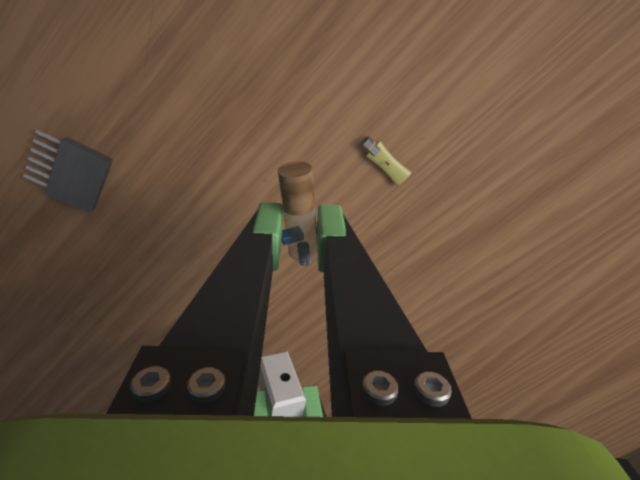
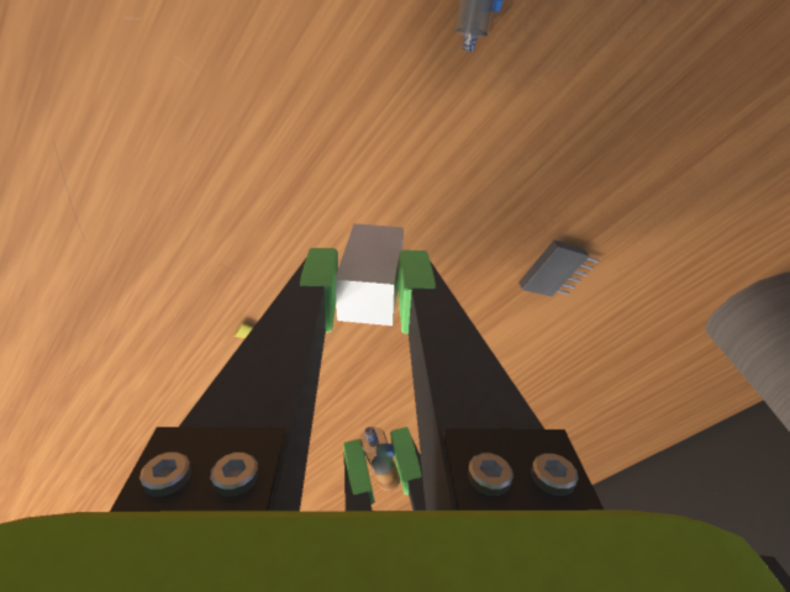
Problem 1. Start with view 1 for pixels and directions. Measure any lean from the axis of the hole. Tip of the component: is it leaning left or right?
Right.

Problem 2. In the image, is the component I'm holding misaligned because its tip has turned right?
Yes

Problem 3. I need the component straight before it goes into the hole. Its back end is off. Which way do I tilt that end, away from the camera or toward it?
Away from the camera.

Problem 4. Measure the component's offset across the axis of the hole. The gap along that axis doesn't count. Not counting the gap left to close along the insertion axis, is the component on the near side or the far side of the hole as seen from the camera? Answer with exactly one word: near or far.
near
